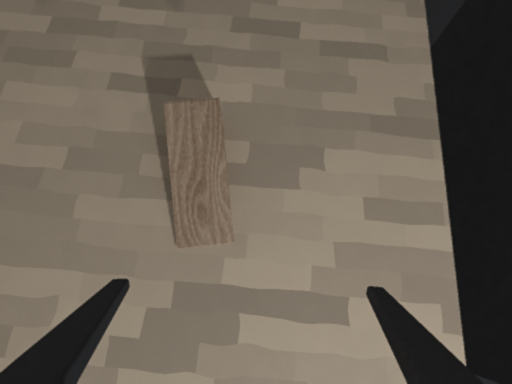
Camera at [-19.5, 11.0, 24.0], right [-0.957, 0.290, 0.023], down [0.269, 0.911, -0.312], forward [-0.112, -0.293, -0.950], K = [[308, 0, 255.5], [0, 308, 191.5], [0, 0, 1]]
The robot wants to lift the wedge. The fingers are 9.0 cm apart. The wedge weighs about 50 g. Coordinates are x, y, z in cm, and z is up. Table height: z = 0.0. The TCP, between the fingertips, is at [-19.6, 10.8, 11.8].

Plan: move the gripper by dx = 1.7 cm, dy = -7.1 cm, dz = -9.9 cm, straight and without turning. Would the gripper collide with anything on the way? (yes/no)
no

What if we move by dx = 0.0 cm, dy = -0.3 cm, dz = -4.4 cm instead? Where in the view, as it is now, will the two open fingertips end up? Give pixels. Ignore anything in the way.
[159, 280] and [333, 286]

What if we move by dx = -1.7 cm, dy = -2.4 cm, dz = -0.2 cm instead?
[161, 212] and [378, 219]

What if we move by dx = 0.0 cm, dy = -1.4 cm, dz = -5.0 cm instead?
[158, 260] and [322, 265]

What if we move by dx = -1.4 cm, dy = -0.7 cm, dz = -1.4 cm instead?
[171, 258] and [379, 264]
